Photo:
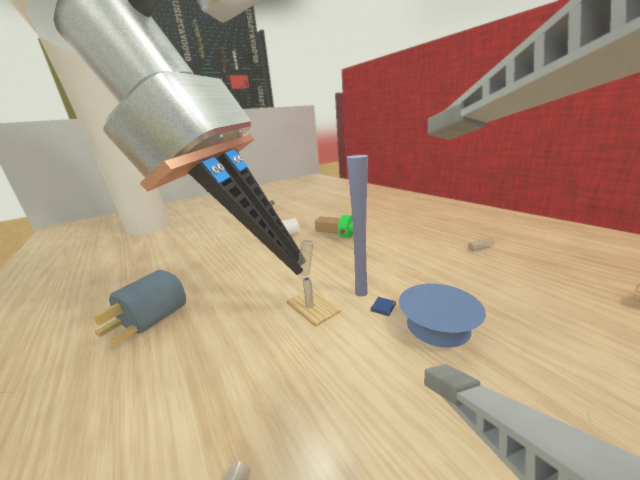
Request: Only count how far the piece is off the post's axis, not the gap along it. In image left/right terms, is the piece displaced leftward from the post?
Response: Yes
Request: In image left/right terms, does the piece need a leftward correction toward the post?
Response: No
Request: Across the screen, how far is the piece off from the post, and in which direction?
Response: 2 mm to the left
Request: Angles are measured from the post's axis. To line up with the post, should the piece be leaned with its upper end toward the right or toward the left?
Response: Its upper end should be leaned toward the left.
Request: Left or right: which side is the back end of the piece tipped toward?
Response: Right
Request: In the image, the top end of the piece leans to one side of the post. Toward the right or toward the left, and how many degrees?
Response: Toward the right, 13°
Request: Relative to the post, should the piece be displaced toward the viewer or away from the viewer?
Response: Toward the viewer
